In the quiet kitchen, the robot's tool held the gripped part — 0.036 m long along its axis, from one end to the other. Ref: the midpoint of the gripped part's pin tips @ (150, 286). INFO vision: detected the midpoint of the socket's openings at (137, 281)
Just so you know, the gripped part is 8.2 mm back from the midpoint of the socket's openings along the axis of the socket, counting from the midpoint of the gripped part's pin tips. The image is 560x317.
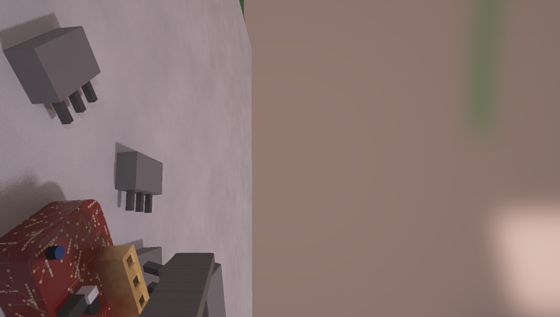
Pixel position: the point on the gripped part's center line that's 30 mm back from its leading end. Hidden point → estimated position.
(205, 303)
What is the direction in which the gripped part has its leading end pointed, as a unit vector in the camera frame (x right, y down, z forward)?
[-0.94, -0.13, 0.31]
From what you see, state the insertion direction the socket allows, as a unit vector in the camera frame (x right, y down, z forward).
[-1.00, 0.06, 0.06]
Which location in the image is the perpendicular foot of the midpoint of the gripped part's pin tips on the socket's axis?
(153, 280)
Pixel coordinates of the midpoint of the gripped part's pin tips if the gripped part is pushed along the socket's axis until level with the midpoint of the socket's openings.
(133, 287)
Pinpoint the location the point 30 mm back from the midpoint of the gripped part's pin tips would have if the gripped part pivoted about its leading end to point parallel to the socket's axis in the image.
(212, 284)
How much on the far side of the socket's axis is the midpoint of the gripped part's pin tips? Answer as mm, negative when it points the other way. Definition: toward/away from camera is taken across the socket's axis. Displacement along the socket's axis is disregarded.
-3.1
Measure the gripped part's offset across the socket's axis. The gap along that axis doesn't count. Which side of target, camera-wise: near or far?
Near.
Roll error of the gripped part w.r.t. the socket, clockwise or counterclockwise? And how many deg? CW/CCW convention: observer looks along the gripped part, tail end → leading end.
0°
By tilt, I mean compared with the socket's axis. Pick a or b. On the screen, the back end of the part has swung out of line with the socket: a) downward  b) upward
a
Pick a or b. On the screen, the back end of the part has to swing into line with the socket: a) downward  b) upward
b
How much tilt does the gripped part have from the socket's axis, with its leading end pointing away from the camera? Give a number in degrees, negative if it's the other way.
+11
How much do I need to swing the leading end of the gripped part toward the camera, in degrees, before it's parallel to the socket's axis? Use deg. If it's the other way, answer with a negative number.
+11
